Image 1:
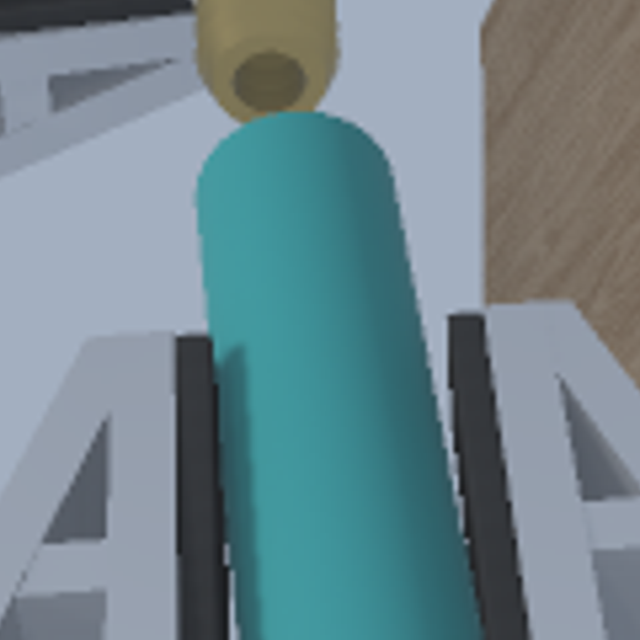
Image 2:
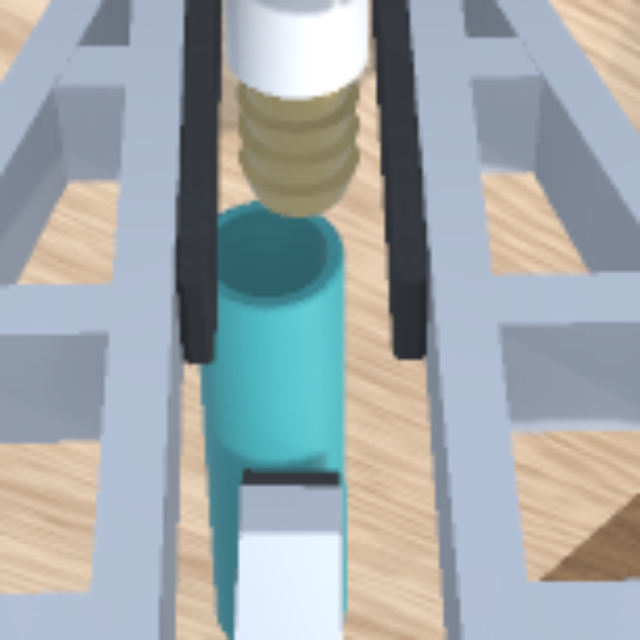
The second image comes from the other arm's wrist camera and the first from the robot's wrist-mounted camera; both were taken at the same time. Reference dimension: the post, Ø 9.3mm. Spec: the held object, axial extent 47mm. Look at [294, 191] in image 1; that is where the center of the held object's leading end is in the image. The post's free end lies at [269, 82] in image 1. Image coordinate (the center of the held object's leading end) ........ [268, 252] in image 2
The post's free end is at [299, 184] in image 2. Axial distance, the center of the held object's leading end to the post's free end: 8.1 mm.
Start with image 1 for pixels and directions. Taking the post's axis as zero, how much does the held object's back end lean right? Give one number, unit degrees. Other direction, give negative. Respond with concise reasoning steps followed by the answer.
Leading end at [294, 191]
30 mm back along its center line: [343, 525]
If it were straight, that would be at [317, 529]
The difference has a component of 25.9 px right
At about 19.0 px/mm, that's 25.9 / 19.0 = 1.4 mm
Its back end leans asin(1.4 / 30) = 3° that way, so its leading end points left
Answer: 3
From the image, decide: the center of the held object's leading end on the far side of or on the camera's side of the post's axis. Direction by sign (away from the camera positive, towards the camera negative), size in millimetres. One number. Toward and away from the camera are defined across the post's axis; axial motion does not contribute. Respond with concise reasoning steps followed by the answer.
Image 1: leading end at [294, 191], post at [269, 82]
Image 2: leading end at [268, 252], post at [299, 184]
Let g be the gap along the axis, d the offset away from image 1's camera, and s the offset to the right in image 1
s ≈ 1.2 mm
In image 1 it looks 6.7 mm out along the axis: 0.56 g + 0.83 d - 0.01 s = 6.7
In image 2 it looks 5.3 mm out along the axis: 0.74 g - 0.67 s = 5.3
Solving: g = 8.2 mm, d = 2.5 mm
Answer: 2.5
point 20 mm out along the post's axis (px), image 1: [280, 278]
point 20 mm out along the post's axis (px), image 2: [302, 366]
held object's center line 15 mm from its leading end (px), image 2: [272, 376]
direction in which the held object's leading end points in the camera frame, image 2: [-0.02, -0.81, -0.59]
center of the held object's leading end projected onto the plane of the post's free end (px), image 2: [265, 175]
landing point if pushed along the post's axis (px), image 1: [289, 115]
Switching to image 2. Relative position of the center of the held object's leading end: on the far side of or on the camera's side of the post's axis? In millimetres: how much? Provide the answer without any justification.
1.2 mm to the far side
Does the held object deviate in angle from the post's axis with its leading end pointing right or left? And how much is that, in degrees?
0°
